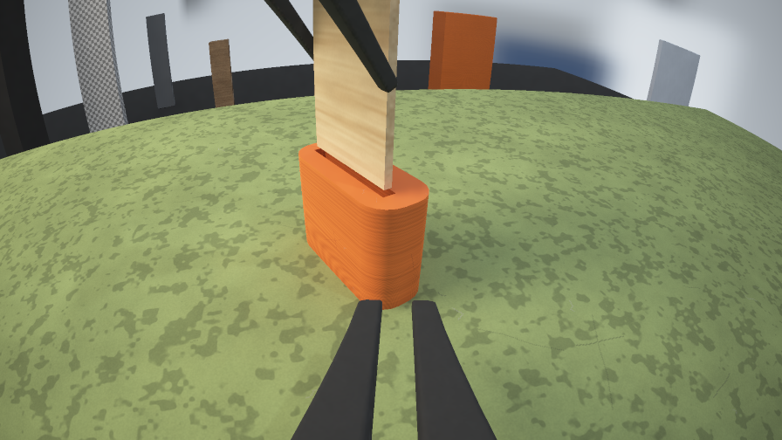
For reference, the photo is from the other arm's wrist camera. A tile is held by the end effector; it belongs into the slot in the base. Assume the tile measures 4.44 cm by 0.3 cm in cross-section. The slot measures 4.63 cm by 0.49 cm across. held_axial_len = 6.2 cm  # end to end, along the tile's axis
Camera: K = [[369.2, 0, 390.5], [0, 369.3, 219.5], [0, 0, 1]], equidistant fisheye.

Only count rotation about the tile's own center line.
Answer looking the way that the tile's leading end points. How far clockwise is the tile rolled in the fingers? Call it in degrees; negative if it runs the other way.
-7
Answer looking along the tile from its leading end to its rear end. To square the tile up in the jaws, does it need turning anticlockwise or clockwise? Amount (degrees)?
anticlockwise, 7 degrees
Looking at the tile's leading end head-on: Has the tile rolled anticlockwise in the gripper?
no
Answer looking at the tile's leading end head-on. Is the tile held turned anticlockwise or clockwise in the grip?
clockwise
